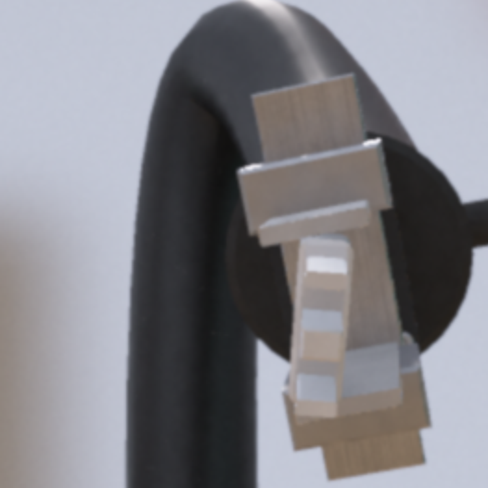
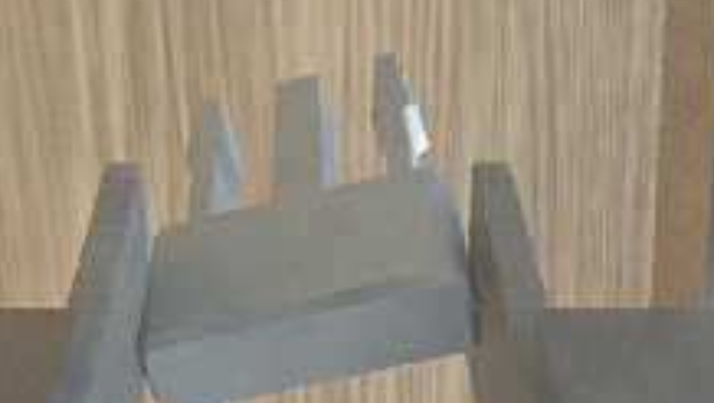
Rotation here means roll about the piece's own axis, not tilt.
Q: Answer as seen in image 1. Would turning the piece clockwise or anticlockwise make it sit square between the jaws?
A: Anticlockwise

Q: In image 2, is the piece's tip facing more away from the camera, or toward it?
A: Away

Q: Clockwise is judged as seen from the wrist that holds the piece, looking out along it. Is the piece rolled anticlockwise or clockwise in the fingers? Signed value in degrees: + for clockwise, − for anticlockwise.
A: -15

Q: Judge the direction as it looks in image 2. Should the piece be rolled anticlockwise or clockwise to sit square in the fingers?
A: Clockwise
